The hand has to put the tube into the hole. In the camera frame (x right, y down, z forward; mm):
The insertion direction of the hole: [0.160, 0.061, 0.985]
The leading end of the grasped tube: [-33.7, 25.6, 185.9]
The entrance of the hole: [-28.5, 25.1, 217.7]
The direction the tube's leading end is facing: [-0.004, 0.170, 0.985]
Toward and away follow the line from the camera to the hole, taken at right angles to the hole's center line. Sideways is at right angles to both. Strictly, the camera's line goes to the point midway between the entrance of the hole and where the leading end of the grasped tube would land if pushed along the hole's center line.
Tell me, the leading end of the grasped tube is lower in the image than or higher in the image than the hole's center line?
lower

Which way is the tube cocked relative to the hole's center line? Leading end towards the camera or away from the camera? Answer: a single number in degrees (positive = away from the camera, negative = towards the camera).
10.5

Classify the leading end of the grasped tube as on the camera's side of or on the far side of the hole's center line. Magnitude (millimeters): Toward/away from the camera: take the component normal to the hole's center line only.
far side, 0.6 mm

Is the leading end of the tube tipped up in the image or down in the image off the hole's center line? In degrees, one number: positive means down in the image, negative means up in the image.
4.3
